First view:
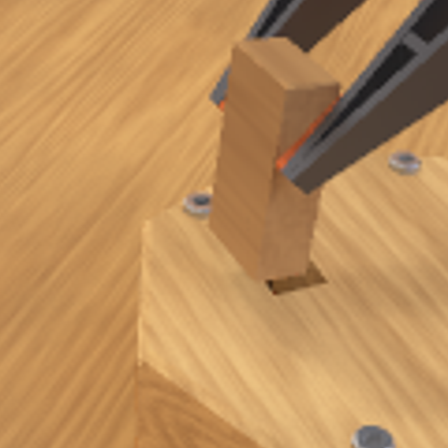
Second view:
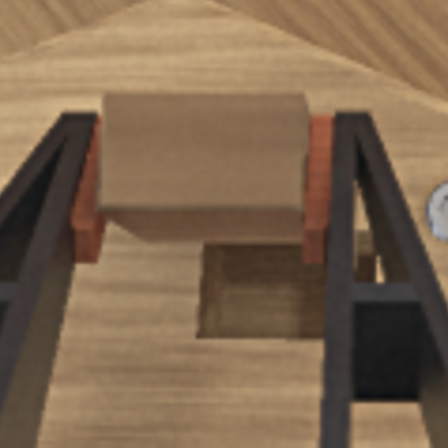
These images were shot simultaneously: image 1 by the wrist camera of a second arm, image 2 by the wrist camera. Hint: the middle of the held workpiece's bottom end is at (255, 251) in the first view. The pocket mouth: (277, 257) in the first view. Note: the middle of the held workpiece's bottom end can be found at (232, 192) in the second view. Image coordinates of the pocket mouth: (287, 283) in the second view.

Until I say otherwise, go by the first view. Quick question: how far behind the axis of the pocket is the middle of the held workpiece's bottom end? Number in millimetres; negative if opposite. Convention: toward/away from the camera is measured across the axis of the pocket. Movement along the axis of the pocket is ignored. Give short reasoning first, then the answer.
Leading end at (255, 251), pocket at (277, 257)
Gap along the axis ≈ 6.9 mm
Pushed straight in, it lands at (251, 284)
Its miss has a component of 30.6 px toward the viewer
Scale that way ≈ 3.8 px/mm
Offset = 30.6 / 3.8 = 8.1 mm
Answer: -8.1
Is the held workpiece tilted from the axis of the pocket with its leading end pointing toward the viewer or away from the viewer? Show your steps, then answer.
Leading end at (255, 251)
30 mm back along its center line: (283, 79)
If it were straight, that would be at (274, 87)
The difference has a component of 10.2 px away from the viewer
At about 3.41 px/mm, that's 10.2 / 3.41 = 3.0 mm
Its rear end leans asin(3.0 / 30) = 6° that way, so its leading end points toward the viewer
Answer: toward
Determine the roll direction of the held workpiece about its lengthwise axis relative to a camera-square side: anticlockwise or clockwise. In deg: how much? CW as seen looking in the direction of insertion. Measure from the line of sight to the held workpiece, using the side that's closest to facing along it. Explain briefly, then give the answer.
Across its leading end, its midline runs from (232, 255) to (278, 247)
Square to the camera, that would run from (229, 247) to (281, 255)
So it's rolled about 32° anticlockwise
Answer: anticlockwise, 32°
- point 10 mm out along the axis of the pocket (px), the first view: (284, 209)
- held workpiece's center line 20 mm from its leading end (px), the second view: (215, 169)
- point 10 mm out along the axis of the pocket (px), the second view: (276, 268)
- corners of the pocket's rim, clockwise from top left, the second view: (203, 228), (377, 230), (375, 341), (196, 338)
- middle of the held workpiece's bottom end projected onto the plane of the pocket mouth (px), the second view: (241, 205)
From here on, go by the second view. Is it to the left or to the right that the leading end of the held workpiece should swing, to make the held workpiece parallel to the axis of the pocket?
right
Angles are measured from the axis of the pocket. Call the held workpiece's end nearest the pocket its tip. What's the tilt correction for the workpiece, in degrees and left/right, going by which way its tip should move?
4° right
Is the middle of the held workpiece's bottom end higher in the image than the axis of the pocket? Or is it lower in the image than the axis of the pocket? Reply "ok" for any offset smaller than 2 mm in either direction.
higher
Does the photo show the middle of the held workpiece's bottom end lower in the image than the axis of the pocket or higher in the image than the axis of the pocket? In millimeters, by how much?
higher, 7.4 mm
